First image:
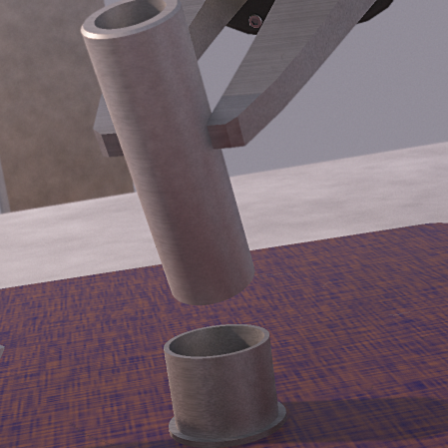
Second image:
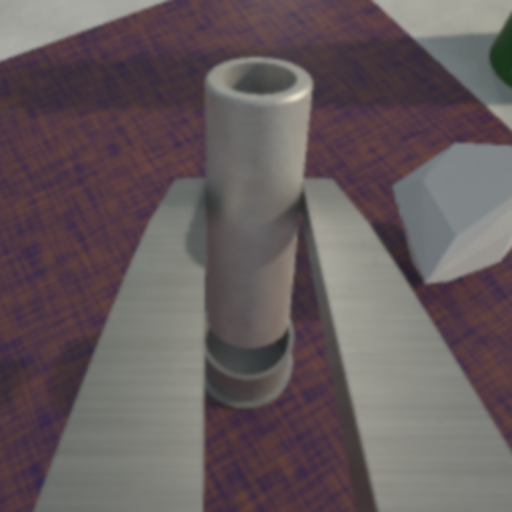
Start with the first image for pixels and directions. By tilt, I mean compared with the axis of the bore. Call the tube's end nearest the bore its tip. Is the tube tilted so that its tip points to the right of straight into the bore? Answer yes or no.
yes
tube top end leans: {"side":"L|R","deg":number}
{"side":"L","deg":8}
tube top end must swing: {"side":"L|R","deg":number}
{"side":"R","deg":8}
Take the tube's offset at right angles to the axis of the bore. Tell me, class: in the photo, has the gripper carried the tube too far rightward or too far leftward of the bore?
It has carried it too far rightward.
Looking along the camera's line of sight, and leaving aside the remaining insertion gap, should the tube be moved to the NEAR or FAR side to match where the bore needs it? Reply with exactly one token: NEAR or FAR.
NEAR
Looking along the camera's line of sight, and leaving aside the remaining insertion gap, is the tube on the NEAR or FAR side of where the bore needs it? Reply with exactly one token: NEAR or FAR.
FAR
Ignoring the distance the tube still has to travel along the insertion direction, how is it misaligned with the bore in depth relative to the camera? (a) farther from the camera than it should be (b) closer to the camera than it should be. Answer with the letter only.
a
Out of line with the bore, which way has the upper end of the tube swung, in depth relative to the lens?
Toward the lens
